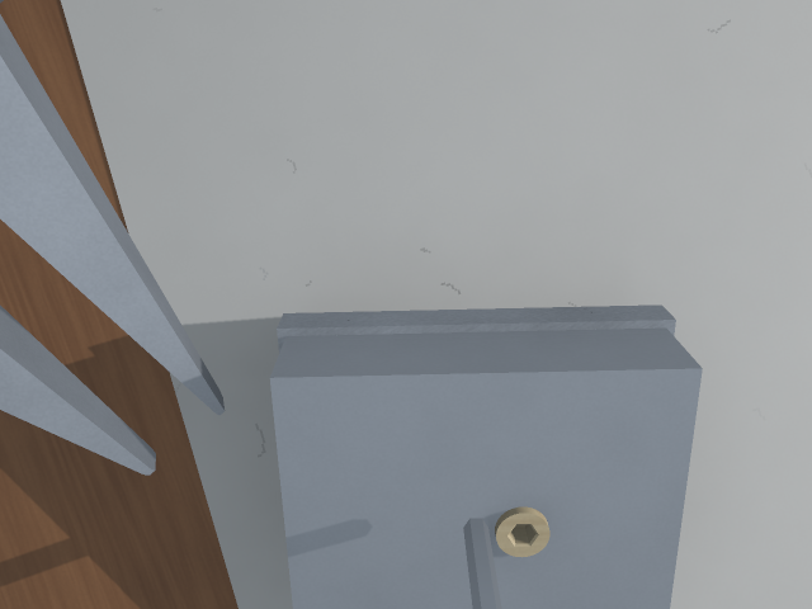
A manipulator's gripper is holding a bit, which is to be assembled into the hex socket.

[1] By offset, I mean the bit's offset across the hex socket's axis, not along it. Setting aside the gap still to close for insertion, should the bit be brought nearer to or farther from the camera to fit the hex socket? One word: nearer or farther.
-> farther
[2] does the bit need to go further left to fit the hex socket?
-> no
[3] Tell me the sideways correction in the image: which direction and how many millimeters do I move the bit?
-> Right, 10.6 mm
